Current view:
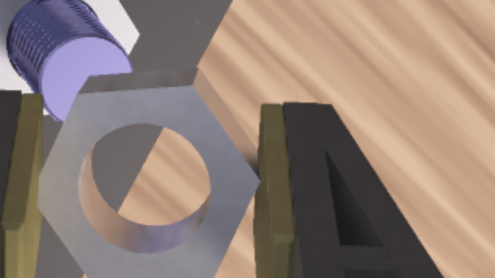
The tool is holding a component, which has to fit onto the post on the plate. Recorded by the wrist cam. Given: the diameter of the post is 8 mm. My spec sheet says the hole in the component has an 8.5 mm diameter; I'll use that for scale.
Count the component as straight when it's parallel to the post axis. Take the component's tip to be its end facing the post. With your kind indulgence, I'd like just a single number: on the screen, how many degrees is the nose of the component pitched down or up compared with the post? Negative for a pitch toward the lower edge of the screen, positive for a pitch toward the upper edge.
-6°

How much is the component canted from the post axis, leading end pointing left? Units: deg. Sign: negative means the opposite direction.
-20

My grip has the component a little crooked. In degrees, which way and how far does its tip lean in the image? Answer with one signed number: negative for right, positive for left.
-20°

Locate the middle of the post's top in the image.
[87, 82]

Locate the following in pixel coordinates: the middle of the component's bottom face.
[153, 164]

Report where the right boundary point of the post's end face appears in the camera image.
[134, 79]

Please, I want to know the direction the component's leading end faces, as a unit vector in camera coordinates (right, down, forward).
[0.14, -0.10, 0.98]

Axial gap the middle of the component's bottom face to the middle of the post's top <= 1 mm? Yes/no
no

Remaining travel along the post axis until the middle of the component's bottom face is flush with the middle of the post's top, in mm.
20.2 mm
